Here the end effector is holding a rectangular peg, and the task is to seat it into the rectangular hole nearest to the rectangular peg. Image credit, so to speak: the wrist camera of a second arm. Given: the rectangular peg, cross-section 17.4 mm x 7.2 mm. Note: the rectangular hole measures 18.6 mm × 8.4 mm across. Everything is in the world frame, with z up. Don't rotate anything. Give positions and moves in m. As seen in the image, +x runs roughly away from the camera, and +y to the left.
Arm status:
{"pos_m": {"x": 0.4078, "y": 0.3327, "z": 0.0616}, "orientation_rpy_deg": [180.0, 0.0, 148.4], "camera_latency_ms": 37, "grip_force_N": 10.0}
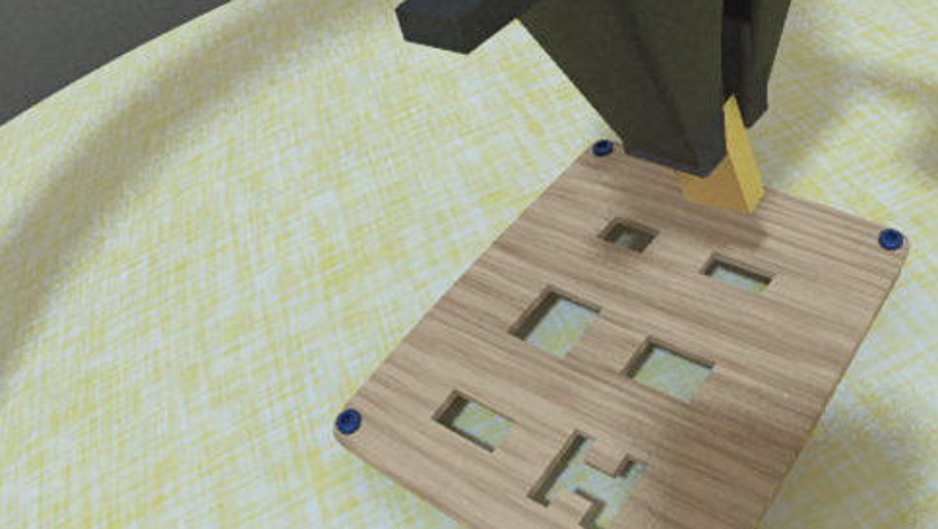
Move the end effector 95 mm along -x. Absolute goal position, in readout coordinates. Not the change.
{"x": 0.3128, "y": 0.3327, "z": 0.0616}
